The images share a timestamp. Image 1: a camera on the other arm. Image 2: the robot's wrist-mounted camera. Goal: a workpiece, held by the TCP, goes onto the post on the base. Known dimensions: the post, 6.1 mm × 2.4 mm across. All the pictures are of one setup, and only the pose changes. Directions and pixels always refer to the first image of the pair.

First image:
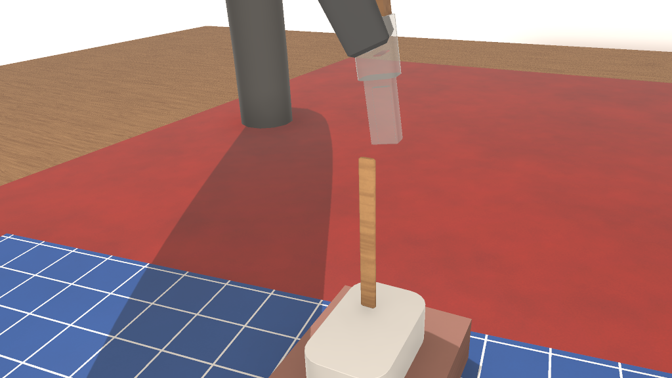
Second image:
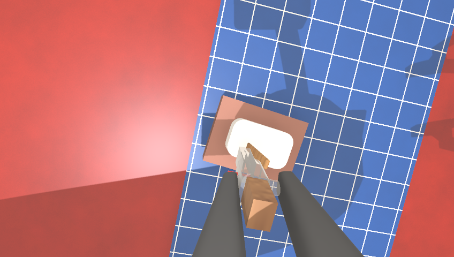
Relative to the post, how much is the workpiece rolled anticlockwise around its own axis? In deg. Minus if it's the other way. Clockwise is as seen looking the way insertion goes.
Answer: 6
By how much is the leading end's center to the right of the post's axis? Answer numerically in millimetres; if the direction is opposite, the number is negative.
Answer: 7.1
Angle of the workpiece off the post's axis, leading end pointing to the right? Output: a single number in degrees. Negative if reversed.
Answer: 7
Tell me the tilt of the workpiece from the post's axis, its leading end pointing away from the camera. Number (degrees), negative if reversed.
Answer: -4
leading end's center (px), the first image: (387, 141)
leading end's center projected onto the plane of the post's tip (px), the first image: (387, 144)

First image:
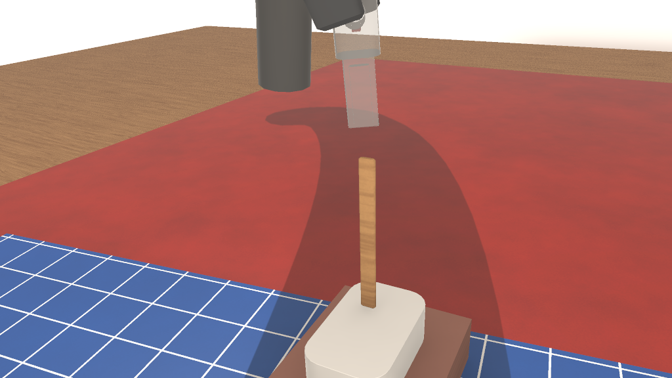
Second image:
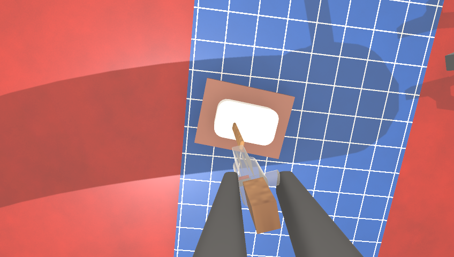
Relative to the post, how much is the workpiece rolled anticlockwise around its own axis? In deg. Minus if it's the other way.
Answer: 24
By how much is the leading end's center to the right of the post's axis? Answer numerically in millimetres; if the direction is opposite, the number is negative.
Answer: -1.0
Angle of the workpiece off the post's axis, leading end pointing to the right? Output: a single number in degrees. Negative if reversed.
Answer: 4
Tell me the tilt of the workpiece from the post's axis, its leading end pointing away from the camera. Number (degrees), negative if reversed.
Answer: 3
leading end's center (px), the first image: (363, 124)
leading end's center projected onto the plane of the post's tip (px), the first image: (364, 154)

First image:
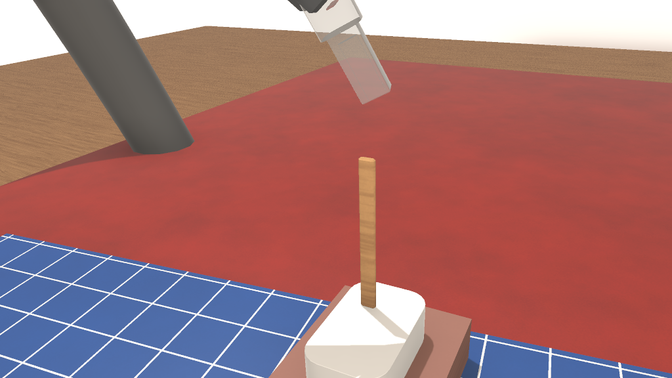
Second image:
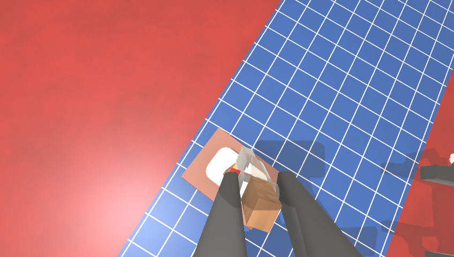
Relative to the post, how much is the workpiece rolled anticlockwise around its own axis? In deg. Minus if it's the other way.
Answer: 16
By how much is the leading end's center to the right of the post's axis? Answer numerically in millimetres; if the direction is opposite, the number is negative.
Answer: 3.5
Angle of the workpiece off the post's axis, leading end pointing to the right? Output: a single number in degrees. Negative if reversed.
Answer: 27
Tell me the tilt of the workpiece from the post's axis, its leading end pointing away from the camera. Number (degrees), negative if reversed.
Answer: 2
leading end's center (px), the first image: (377, 95)
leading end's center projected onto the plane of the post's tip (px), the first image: (377, 158)

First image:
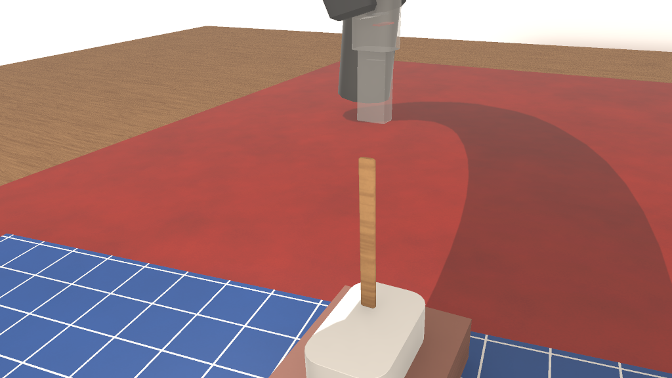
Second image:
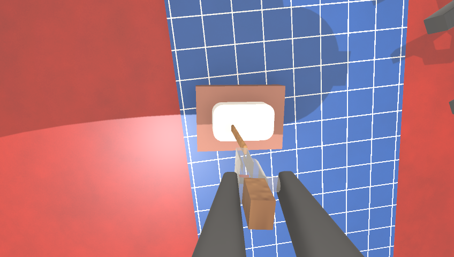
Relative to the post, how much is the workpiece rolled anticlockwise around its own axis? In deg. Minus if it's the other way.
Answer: -4
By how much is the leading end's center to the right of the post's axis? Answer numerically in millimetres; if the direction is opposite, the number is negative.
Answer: 2.6
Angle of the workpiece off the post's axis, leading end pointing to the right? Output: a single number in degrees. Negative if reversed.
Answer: -1
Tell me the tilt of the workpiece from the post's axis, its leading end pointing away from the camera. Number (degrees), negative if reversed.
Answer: -2
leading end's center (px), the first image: (374, 120)
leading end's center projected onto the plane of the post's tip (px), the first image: (374, 153)
